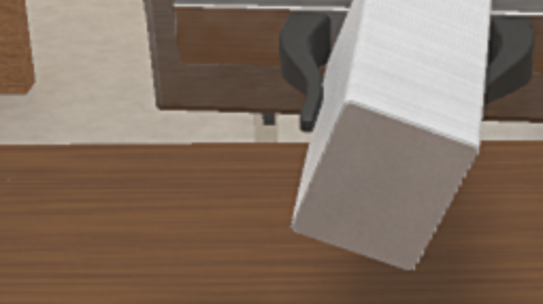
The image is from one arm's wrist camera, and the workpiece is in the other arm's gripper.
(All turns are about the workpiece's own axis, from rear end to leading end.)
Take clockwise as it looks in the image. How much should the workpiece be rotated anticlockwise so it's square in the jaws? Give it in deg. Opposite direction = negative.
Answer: 22
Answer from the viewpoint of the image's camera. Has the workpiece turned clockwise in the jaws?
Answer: yes
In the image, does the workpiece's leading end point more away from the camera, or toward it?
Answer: toward
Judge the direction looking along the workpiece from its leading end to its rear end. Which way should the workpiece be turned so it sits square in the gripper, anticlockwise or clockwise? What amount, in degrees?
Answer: anticlockwise, 22 degrees
